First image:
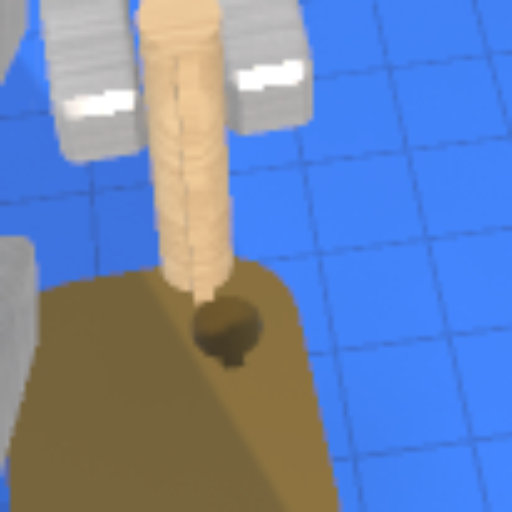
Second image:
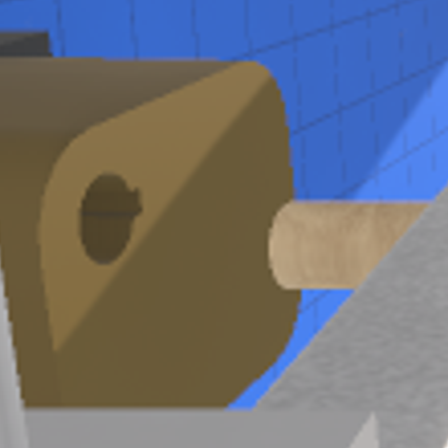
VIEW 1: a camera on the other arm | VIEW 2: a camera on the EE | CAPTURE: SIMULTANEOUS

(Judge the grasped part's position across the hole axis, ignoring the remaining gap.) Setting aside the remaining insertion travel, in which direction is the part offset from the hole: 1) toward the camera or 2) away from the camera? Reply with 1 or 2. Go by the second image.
2
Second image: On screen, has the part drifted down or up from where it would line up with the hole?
Down
